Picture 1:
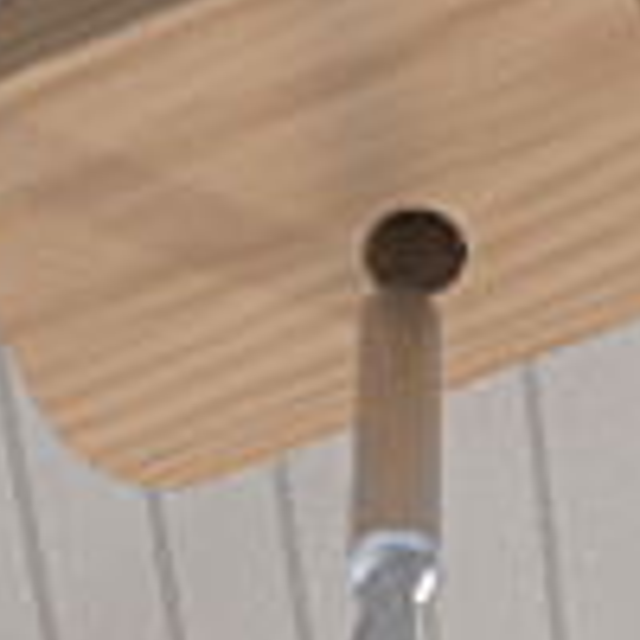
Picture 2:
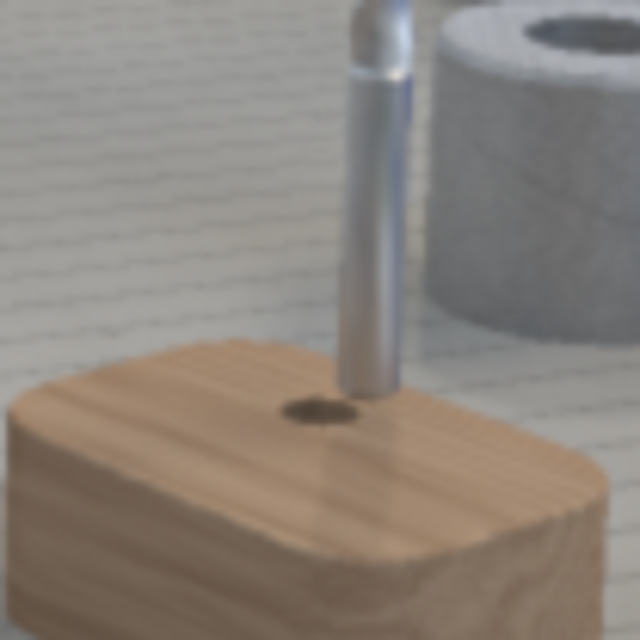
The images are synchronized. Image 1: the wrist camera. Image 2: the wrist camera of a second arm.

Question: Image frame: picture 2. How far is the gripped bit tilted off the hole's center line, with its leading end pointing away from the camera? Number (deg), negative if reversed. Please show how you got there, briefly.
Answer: Leading end at (367, 392)
30 mm back along its center line: (380, 61)
If it were straight, that would be at (380, 61)
The difference has a component of 0.0 px nearer to the camera
At about 2.94 px/mm, that's 0.0 / 2.94 = 0.0 mm
Its tail end leans asin(0.0 / 30) = 0° that way
Answer: 0
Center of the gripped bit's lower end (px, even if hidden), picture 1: (400, 317)
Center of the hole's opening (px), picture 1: (414, 253)
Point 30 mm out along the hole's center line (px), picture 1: (410, 504)
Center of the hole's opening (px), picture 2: (320, 412)
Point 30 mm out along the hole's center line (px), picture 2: (332, 80)
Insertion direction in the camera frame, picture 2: [-0.03, 0.98, 0.18]
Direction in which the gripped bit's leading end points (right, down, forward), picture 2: [-0.03, 0.98, 0.18]
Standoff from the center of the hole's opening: 1.8 mm
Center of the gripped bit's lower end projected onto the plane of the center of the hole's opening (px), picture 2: (366, 411)
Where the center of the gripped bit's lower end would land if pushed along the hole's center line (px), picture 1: (400, 304)
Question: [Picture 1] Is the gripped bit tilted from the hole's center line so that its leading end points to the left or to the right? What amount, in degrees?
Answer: 0°
